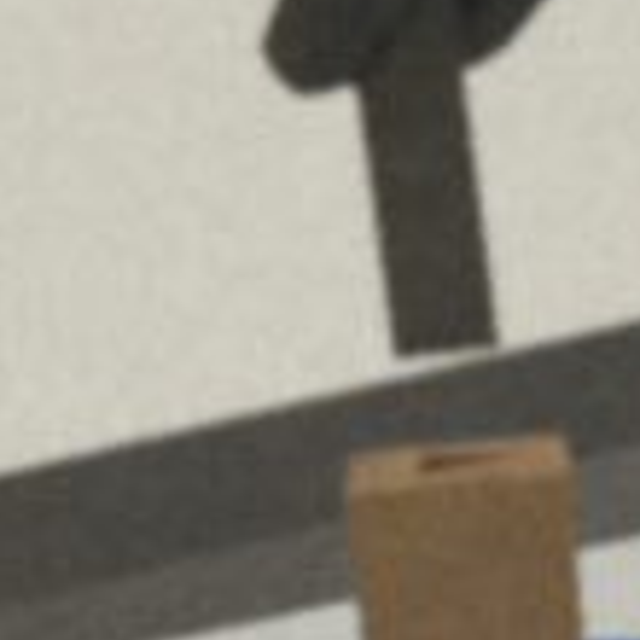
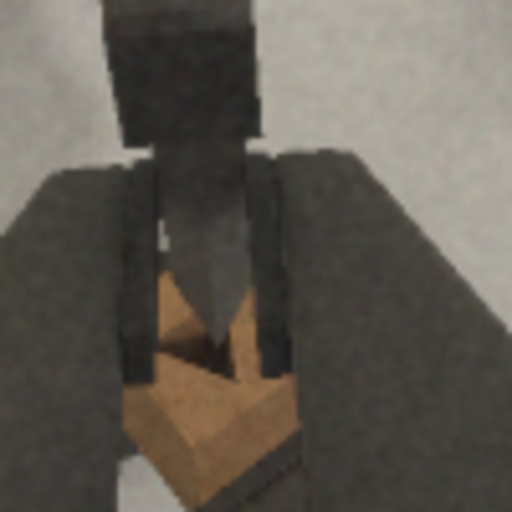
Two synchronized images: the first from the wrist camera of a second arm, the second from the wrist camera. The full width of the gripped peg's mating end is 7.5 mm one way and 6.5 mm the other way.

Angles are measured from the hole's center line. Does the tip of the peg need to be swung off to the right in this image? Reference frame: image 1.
No.
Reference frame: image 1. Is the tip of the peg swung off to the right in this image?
Yes.
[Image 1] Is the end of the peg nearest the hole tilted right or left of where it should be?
right
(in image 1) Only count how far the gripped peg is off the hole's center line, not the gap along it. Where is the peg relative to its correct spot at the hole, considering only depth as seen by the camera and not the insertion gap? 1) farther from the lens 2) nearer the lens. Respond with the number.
1
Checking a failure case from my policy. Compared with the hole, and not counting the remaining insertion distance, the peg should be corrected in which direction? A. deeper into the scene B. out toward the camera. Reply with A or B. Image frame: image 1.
B
